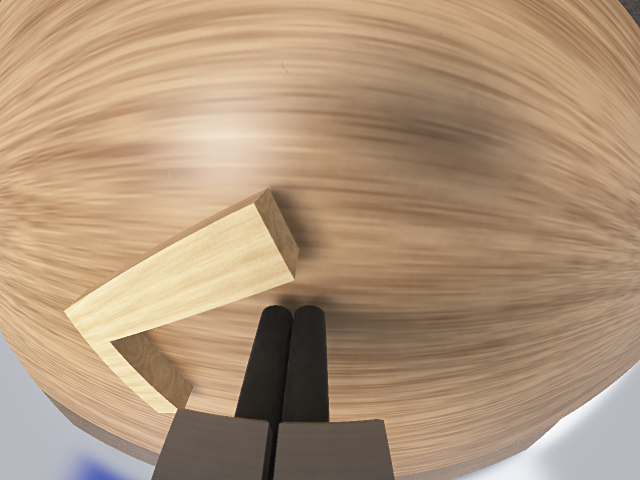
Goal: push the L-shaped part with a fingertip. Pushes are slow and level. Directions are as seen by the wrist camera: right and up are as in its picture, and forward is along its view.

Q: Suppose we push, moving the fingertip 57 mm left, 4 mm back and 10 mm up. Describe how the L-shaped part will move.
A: It slides, and turns counterclockwise by about 20° (seen from above).
